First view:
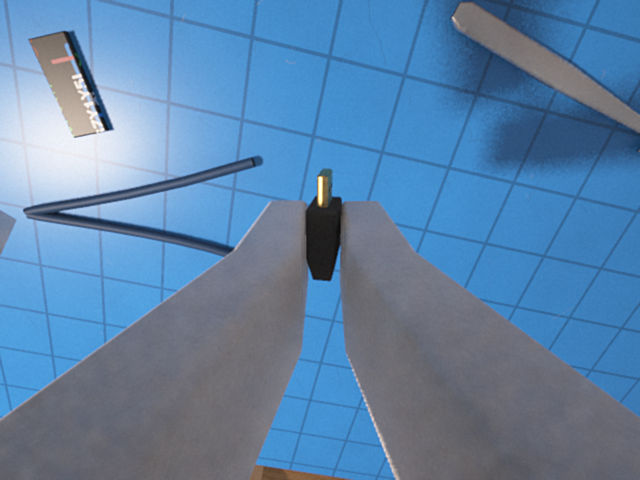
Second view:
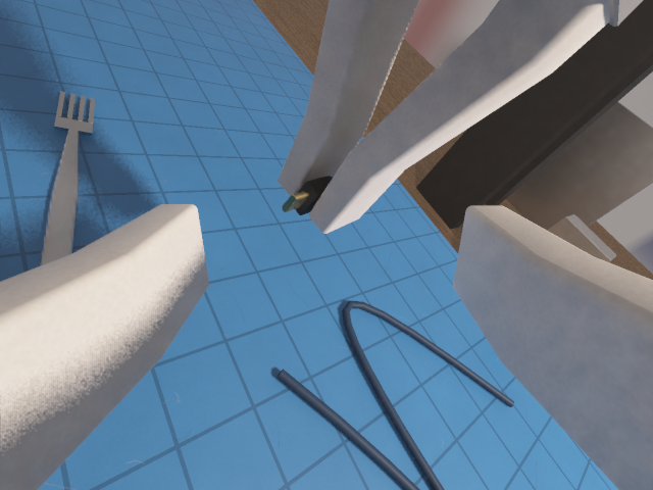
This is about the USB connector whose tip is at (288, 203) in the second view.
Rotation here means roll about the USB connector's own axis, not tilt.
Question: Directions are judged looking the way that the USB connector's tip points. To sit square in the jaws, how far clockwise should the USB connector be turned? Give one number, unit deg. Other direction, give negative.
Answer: +9
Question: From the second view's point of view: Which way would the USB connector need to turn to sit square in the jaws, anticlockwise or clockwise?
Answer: Anticlockwise
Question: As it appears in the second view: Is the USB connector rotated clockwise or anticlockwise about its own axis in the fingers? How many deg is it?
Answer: Clockwise, 9 deg
